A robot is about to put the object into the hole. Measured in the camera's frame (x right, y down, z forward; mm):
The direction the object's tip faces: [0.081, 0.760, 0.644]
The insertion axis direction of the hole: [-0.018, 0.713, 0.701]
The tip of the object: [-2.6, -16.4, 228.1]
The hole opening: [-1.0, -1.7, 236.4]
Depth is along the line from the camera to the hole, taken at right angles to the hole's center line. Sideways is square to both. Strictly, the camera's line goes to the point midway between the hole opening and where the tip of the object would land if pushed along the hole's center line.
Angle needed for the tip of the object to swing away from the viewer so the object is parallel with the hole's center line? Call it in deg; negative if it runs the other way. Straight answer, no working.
4
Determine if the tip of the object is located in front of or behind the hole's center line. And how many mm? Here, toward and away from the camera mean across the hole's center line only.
4 mm behind
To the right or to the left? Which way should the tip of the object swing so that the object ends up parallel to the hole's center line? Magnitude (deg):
6° left
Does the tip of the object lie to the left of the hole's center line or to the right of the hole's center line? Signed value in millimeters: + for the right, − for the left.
-2
